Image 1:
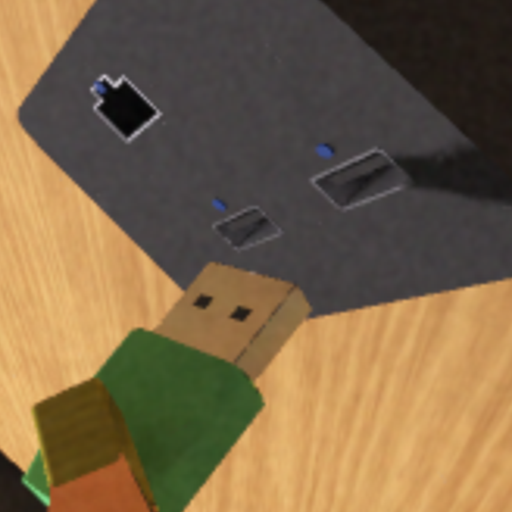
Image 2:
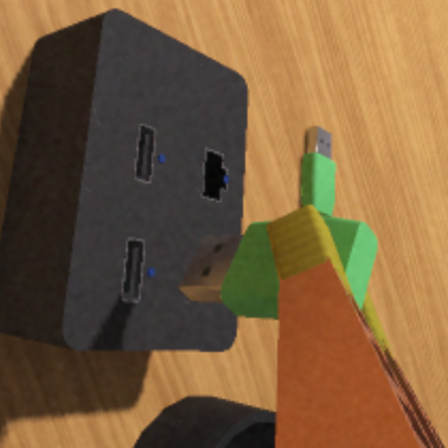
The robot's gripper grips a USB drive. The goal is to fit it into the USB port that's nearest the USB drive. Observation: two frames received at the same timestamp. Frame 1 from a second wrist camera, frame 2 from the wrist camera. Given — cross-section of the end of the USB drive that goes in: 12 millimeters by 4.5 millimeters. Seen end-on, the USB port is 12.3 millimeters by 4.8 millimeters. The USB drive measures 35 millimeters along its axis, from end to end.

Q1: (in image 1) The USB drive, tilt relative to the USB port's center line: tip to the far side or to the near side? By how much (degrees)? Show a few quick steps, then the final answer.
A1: Tip at (259, 283)
20 mm back along its center line: (153, 416)
If it were straight, that would be at (144, 405)
The difference has a component of 3.2 px to the far side
At about 2.64 px/mm, that's 3.2 / 2.64 = 1.2 mm
Its rear end leans asin(1.2 / 20) = 3° that way, so its tip points to the near side
=> near side, 3 deg

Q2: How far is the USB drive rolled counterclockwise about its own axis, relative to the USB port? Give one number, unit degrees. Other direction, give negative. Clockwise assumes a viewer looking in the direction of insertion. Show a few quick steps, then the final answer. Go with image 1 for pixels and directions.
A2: Across its tip, its midline runs from (217, 271) to (306, 296)
Matched to the USB port, that would run from (234, 289) to (287, 275)
So it's rolled about 31° clockwise
=> -31

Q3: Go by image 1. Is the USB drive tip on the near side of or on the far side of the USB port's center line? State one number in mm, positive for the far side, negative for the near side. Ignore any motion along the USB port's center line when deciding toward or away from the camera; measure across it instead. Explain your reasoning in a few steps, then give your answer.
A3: Image 1: tip at (259, 283), USB port at (358, 181)
Image 2: tip at (196, 267), USB port at (133, 269)
Let g be the gap along the axis, d the offset away from image 1's camera, and s the offset to the right in image 1
s ≈ -0.3 mm
In image 1 it looks 15.1 mm out along the axis: 0.82 g + 0.58 d = 15.1
In image 2 it looks -1.2 mm across the axis (down is positive): -0.98 d + 0.22 s = -1.2
Solving: g = 17.6 mm, d = 1.2 mm
=> 1.2

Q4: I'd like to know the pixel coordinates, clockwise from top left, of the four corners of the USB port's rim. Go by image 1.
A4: (312, 180), (378, 150), (411, 181), (341, 208)

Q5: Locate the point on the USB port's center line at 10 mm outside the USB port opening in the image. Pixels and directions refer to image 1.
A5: (306, 237)

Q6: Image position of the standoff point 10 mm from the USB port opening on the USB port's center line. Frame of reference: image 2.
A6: (167, 272)

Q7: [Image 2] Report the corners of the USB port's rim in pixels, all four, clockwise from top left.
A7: (128, 239), (144, 242), (138, 300), (122, 299)

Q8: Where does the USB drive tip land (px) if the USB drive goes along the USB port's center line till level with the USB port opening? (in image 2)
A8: (133, 264)

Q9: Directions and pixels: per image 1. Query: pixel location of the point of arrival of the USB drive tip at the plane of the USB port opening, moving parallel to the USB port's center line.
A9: (352, 183)
